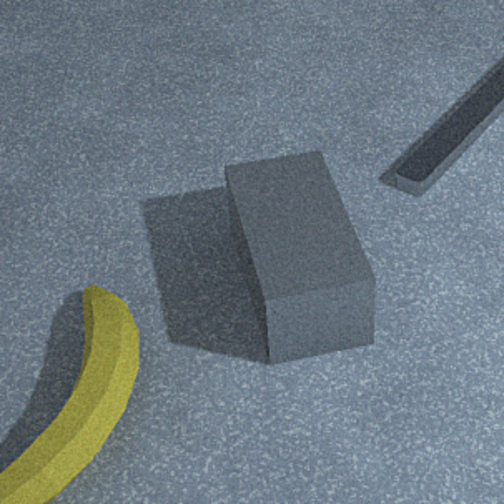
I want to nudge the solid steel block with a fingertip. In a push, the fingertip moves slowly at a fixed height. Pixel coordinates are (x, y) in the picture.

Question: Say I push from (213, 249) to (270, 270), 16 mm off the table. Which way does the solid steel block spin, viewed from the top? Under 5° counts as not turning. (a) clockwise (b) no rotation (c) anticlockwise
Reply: c
